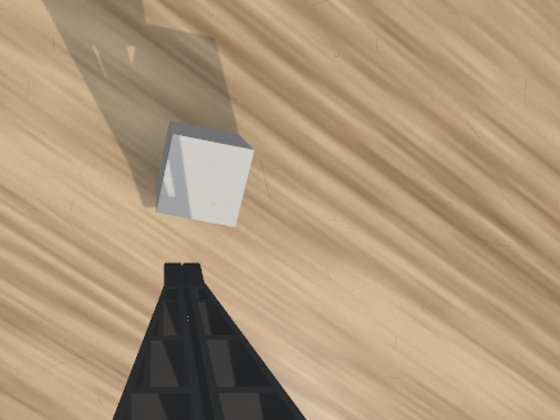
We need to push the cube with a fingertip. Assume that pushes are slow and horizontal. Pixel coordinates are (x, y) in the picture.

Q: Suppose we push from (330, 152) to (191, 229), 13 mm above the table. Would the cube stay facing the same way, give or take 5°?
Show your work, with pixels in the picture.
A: In the picture, it goes mostly left.
The center of mass is at (200, 170).
The push's line passes below the center of mass.
Pushing left, below the center of mass, turns it clockwise.
Answer: No.
